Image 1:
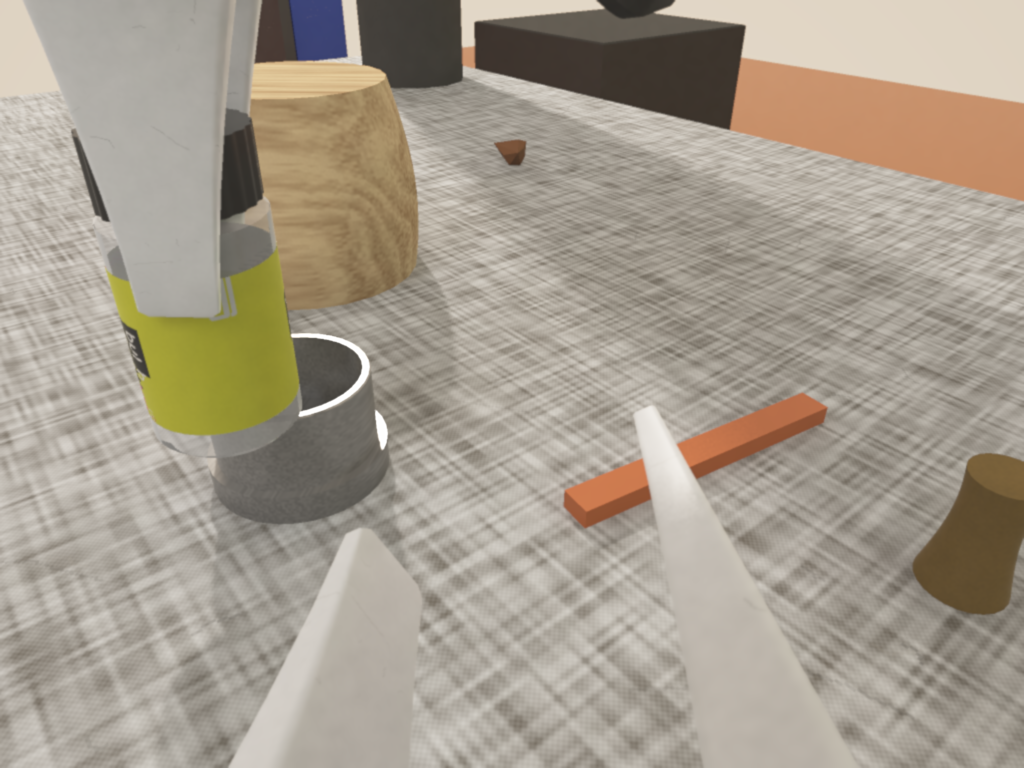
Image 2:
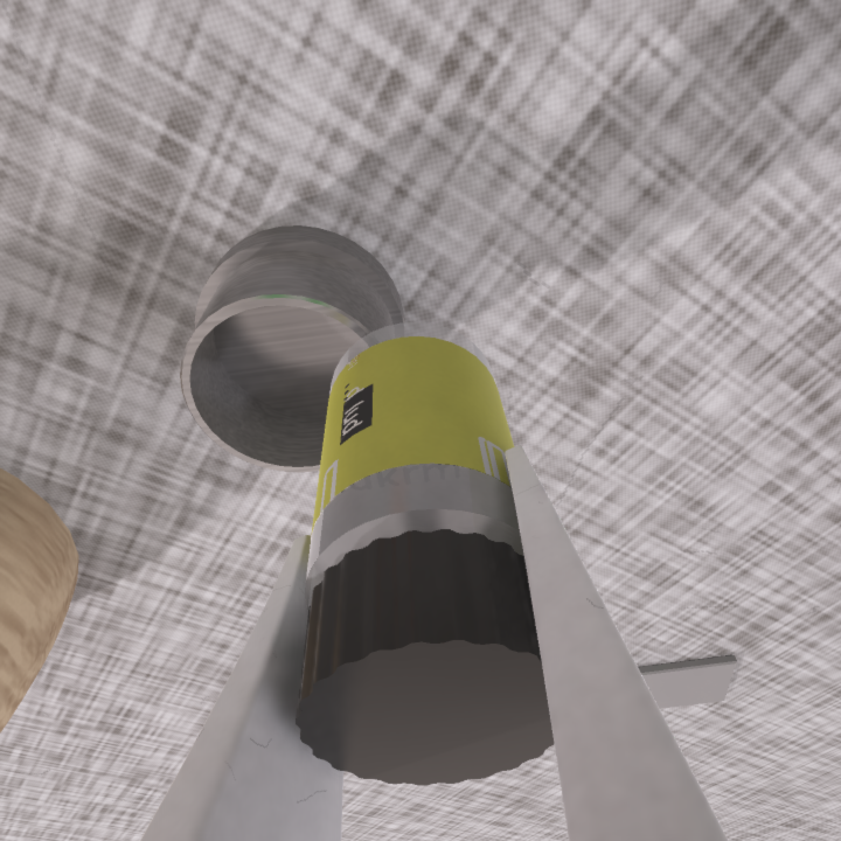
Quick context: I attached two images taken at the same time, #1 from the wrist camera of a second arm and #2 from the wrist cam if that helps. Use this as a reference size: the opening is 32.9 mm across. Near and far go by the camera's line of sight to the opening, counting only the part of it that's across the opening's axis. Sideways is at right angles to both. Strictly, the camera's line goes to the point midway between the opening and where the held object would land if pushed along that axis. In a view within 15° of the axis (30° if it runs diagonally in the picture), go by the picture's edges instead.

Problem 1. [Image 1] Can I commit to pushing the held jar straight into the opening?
Not yet. Shift the held jar 12.4 mm right and 16.7 mm away from the camera. Then guide it straight in.
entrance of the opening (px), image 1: (286, 373)
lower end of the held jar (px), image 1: (231, 421)
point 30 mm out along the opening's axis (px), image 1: (262, 243)
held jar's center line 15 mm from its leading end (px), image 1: (216, 354)
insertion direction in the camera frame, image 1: [0.00, 0.84, 0.54]
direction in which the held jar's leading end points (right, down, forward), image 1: [-0.02, 0.84, 0.54]
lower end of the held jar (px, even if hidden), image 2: (412, 389)
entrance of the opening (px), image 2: (290, 394)
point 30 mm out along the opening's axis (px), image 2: (261, 524)
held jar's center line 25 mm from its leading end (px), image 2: (420, 491)
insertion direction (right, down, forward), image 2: [-0.05, -0.60, 0.80]
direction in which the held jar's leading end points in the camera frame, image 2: [-0.05, -0.59, 0.80]
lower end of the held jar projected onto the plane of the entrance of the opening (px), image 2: (412, 385)
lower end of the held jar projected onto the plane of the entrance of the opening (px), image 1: (233, 426)
